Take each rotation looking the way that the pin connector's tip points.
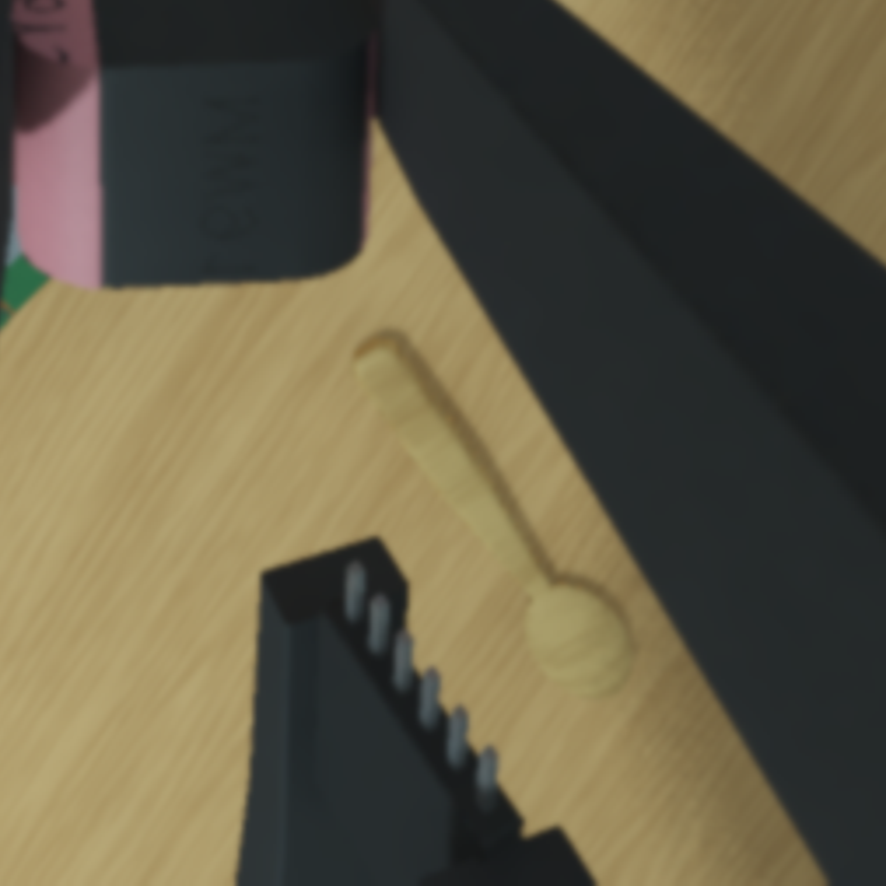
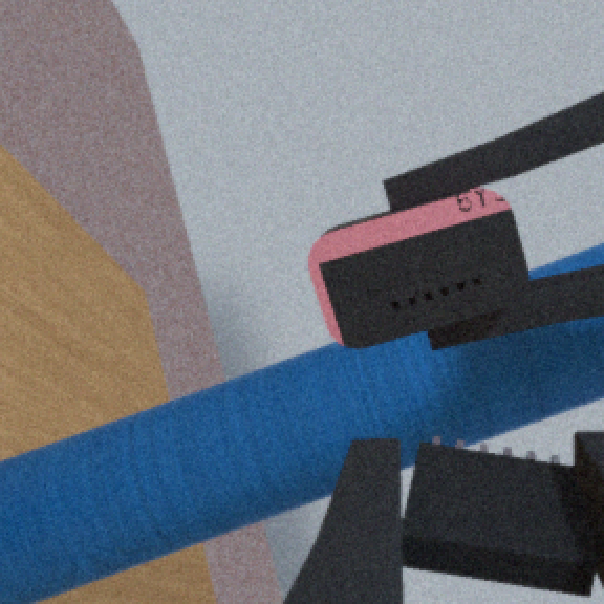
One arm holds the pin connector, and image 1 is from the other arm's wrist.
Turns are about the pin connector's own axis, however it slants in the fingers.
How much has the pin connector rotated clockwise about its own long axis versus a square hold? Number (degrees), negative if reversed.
9.1
